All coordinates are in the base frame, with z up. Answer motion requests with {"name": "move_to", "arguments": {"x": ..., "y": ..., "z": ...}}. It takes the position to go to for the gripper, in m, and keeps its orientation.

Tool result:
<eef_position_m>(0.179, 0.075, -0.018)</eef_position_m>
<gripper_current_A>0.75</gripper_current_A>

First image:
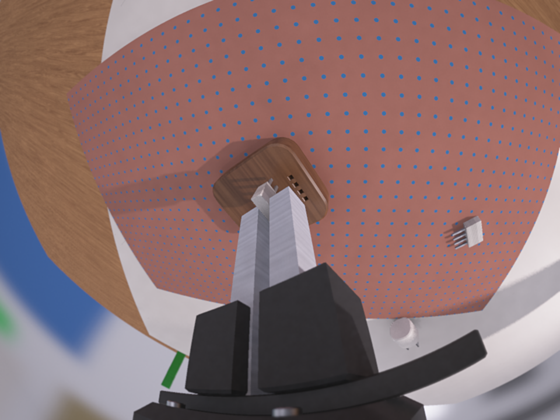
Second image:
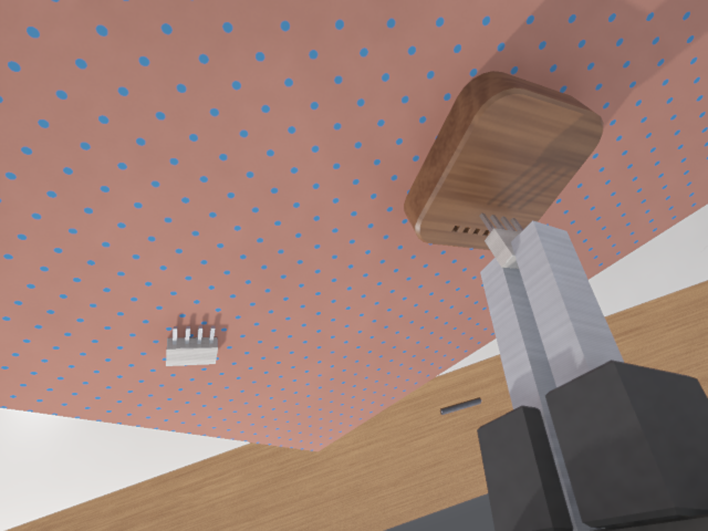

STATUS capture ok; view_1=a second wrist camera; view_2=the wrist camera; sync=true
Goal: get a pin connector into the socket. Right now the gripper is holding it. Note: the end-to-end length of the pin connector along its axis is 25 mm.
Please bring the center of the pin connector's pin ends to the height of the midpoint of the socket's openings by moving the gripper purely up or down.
{"name": "move_to", "arguments": {"x": 0.179, "y": 0.075, "z": -0.020}}
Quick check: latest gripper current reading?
0.75 A
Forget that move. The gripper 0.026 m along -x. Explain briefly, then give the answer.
Now at (0.179, 0.075, -0.018)
Move by (-0.026, 0.000, 0.000)
x: 0.179 - 0.026 = 0.153
y: 0.075 + 0.000 = 0.075
z: -0.018 + 0.000 = -0.018
Answer: {"name": "move_to", "arguments": {"x": 0.153, "y": 0.075, "z": -0.018}}
